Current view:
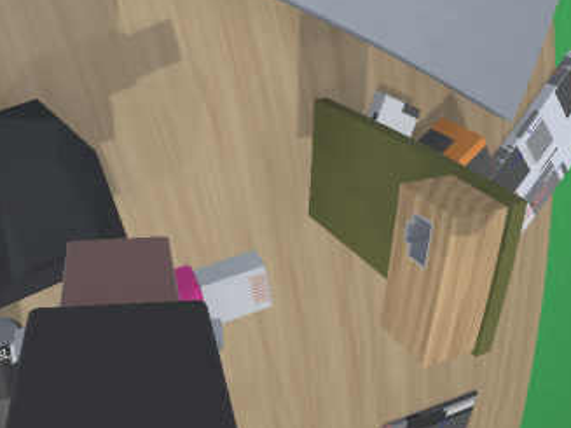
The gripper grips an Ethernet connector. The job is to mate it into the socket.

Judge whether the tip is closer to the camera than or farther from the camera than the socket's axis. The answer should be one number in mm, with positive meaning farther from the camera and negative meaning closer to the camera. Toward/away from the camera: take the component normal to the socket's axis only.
-1
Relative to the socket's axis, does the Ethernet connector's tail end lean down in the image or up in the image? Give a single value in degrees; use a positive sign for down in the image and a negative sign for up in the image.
6
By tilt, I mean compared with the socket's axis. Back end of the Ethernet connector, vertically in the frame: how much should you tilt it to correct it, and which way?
6°, up
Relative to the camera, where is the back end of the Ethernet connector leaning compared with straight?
Away from the camera
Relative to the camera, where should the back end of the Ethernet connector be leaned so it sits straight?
Toward the camera
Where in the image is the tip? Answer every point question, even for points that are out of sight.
[264, 277]
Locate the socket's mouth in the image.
[419, 240]
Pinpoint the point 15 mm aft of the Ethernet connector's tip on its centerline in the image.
[201, 299]
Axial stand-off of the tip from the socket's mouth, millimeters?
46 mm
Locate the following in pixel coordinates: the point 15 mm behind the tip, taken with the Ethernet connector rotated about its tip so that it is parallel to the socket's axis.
[202, 291]
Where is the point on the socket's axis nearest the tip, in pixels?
[261, 275]
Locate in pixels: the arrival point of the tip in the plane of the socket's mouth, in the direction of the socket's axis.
[422, 241]
